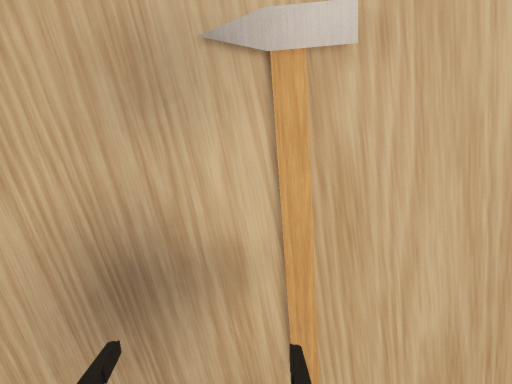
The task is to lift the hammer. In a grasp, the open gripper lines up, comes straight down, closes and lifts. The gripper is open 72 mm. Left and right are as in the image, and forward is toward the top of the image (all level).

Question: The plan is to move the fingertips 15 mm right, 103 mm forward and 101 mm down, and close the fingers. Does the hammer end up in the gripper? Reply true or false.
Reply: true

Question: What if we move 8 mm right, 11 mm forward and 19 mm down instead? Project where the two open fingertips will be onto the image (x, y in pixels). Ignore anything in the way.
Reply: [148, 298] and [305, 300]

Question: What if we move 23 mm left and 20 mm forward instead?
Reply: [60, 306] and [234, 309]

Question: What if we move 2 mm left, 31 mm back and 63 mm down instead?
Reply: [161, 312] and [280, 314]
